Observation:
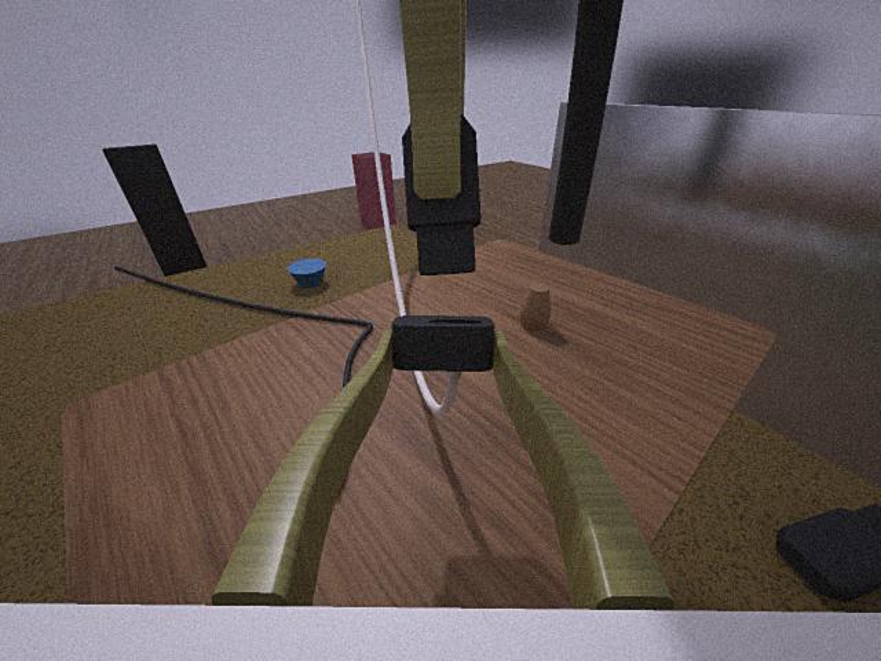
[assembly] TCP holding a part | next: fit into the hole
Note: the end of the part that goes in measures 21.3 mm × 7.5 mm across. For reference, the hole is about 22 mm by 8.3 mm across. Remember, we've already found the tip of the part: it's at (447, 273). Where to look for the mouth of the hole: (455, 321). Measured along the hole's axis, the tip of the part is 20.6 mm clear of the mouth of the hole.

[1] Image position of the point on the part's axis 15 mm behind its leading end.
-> (444, 233)
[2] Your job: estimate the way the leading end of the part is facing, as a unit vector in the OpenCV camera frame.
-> [0.06, 1.00, 0.06]
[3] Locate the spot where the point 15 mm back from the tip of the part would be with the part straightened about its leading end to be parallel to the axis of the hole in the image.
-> (447, 233)
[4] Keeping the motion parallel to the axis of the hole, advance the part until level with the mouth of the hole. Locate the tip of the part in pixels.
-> (446, 326)
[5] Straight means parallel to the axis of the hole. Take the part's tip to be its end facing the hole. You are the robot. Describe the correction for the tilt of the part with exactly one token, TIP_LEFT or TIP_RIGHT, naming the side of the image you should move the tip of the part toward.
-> TIP_LEFT
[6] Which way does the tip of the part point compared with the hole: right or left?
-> Right
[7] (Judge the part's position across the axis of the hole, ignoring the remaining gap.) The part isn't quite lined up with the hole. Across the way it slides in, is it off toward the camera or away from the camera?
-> toward
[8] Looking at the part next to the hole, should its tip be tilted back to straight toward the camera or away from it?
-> Its tip should be tilted back away from the camera.
